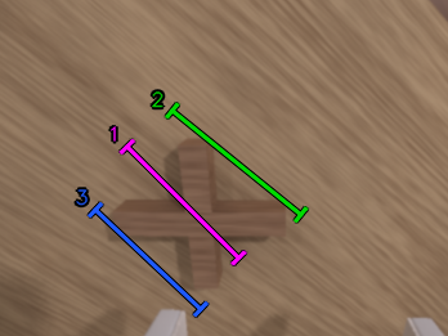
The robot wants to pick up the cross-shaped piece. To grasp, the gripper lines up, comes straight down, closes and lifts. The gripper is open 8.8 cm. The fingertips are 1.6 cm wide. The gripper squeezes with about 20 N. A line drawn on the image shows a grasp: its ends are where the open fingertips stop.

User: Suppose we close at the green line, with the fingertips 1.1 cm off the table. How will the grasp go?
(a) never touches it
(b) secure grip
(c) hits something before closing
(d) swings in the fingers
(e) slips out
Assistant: e
